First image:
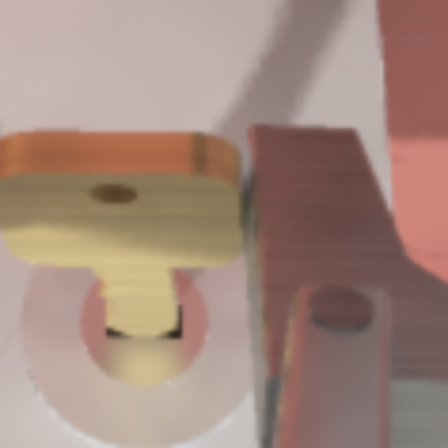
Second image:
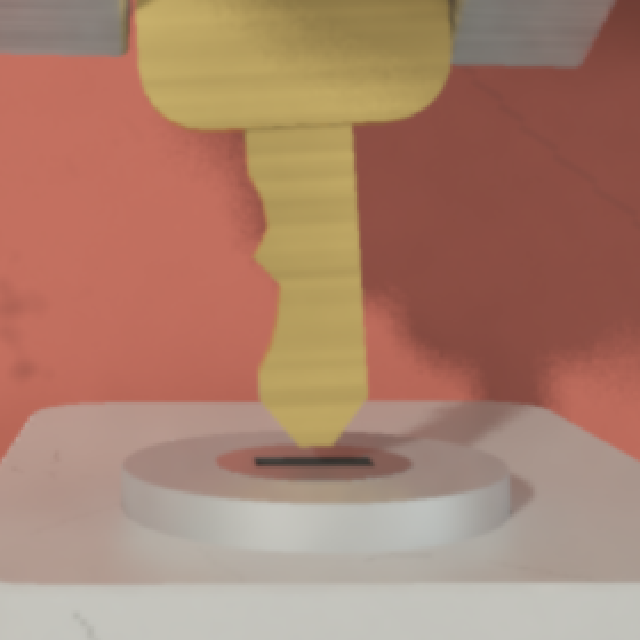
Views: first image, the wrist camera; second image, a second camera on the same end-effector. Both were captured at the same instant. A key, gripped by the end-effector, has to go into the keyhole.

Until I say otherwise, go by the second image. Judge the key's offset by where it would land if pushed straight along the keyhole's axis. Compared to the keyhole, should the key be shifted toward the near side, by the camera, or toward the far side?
Toward the far side, 0.7 mm.

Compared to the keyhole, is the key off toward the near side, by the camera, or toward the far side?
Toward the near side, 0.7 mm.
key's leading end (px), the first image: [143, 323]
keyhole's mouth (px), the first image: [144, 321]
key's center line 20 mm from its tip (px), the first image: [129, 252]
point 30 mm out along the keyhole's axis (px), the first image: [136, 214]
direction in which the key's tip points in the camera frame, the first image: [0.07, 0.59, 0.81]
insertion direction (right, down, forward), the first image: [0.03, 0.57, 0.82]
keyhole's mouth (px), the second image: [313, 462]
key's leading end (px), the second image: [314, 442]
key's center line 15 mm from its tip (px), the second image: [301, 217]
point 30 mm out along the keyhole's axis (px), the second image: [308, 17]
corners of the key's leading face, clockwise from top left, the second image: [296, 440], [328, 438], [332, 445], [299, 446]
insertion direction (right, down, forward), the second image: [0.01, 1.00, -0.05]
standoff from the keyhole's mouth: 1.4 mm
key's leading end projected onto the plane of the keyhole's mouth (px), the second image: [314, 464]
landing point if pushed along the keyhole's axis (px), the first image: [144, 328]
